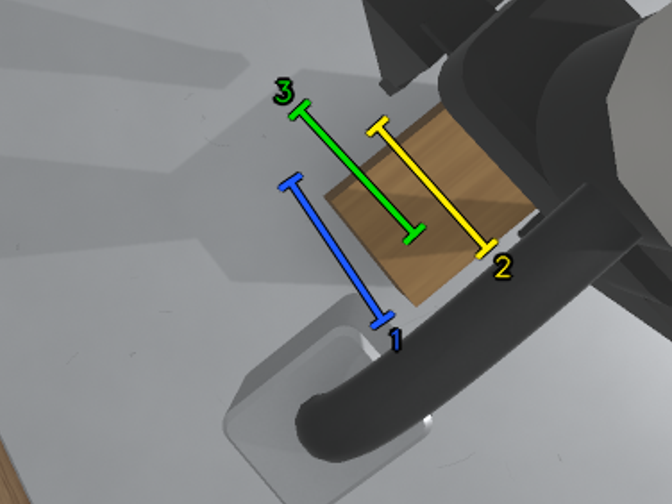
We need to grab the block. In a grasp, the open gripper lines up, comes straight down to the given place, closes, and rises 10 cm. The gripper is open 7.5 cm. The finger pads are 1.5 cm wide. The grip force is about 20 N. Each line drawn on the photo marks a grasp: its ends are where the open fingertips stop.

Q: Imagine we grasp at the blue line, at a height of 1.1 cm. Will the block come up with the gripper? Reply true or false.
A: false
